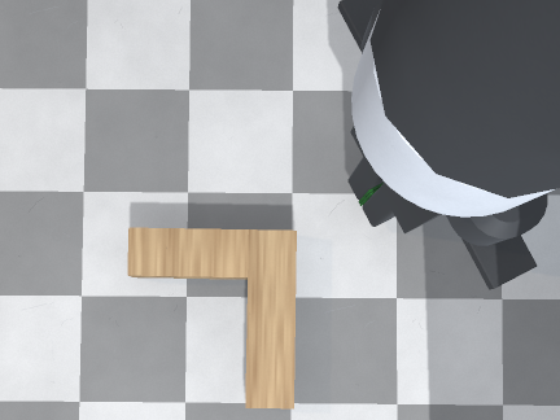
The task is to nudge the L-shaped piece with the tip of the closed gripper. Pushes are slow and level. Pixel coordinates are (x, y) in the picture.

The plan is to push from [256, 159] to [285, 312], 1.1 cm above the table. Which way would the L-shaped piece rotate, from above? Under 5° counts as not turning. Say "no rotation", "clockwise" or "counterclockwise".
clockwise
